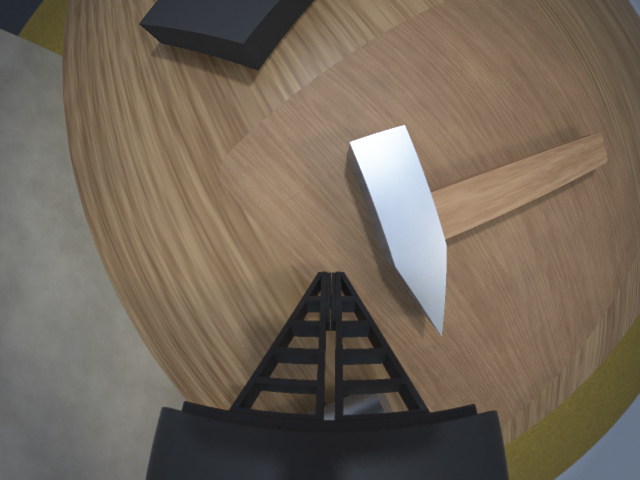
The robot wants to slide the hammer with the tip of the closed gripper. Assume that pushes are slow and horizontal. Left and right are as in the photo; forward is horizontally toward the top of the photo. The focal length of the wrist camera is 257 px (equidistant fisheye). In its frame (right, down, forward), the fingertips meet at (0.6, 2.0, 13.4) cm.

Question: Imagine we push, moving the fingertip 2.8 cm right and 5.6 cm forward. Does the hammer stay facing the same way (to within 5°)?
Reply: No.

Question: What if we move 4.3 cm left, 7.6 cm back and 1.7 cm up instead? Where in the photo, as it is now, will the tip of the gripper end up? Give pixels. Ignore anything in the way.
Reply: (257, 403)
